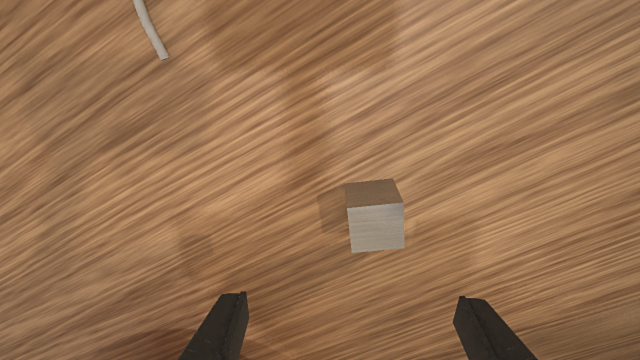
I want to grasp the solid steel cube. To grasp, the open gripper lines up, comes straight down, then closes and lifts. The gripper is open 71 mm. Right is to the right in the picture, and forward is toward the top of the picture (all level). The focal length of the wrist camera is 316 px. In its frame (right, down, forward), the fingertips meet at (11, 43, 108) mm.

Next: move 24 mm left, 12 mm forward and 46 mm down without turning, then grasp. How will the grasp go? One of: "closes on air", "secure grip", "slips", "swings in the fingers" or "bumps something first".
bumps something first

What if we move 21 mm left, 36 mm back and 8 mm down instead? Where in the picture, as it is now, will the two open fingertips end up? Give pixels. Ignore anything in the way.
(210, 350) and (380, 353)

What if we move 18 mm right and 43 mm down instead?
(307, 232) and (461, 235)

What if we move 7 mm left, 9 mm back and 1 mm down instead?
(231, 321) and (429, 325)
